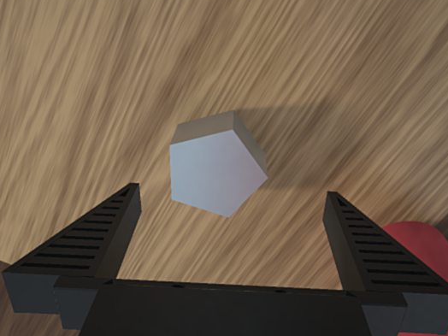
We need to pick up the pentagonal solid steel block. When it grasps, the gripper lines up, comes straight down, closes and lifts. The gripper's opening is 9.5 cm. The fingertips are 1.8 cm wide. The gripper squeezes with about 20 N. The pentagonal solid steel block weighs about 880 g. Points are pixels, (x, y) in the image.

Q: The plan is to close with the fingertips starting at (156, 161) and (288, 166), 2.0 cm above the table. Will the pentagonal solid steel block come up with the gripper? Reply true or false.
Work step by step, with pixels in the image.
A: Way in: clear.
The fingers overlap it by 1.5 cm from their tips.
Width at the pads: 6.6 cm
Once gripped, the pads press on it head-on.
Weight: about 880 g
Center of mass: (215, 162), 0.4 cm horizontally from the middle of where it's gripped
The pads can hold that.
Answer: true
